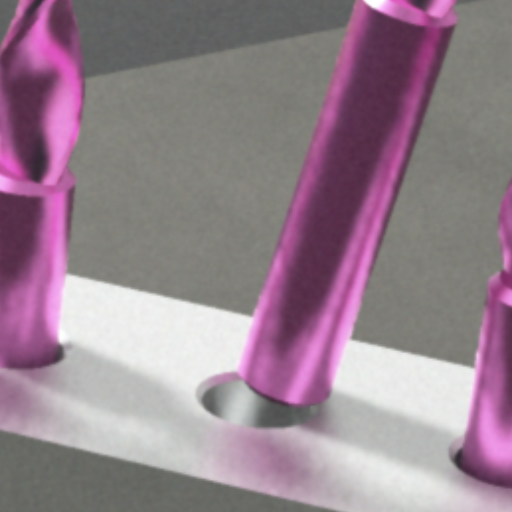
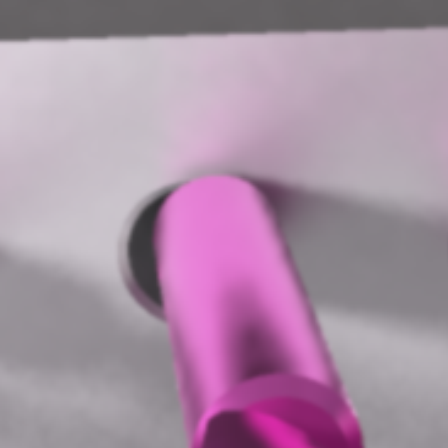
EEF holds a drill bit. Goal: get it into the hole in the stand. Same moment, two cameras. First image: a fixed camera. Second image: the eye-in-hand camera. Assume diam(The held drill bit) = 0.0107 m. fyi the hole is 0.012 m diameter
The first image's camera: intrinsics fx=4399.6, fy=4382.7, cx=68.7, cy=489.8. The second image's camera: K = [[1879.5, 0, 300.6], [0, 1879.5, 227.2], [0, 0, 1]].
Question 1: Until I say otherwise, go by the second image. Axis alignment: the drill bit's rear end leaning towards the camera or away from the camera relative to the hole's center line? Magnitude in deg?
Towards, 5 degrees
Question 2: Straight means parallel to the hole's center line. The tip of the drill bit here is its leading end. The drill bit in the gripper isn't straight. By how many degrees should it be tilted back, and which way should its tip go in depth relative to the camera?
5°, tip toward the camera
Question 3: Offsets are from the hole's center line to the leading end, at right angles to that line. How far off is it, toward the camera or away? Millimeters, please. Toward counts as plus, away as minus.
+2.8 mm
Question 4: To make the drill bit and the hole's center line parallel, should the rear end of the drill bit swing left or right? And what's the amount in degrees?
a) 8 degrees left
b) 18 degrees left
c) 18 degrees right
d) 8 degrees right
a
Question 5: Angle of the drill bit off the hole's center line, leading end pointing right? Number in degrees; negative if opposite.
-8
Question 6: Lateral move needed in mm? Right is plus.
-1.2 mm
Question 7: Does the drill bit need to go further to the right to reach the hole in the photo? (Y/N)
N
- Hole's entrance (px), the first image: [257, 399]
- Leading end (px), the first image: [281, 387]
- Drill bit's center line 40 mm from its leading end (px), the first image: [390, 60]
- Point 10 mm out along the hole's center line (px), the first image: [267, 317]
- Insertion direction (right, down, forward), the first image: [-0.09, 0.88, 0.47]
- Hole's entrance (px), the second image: [195, 256]
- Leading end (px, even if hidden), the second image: [215, 233]
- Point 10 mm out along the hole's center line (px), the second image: [184, 300]
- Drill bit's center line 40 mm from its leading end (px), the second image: [266, 413]
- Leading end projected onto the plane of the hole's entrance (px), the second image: [216, 229]
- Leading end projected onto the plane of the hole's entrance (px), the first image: [280, 394]
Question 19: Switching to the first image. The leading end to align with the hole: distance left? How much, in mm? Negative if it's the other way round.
2.4
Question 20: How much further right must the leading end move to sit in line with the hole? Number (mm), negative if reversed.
-2.4
